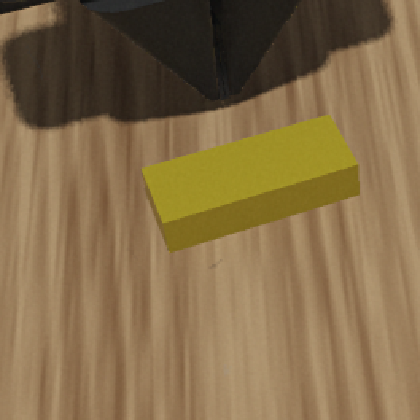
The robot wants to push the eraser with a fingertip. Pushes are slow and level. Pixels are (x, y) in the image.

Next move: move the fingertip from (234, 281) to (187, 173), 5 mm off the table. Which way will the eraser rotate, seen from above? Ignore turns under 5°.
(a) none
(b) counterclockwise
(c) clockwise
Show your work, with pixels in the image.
In the image, it goes mostly up.
The center of mass is at (251, 181).
The push's line passes left of the center of mass.
Pushing up, left of the center of mass, turns it clockwise.
Answer: c
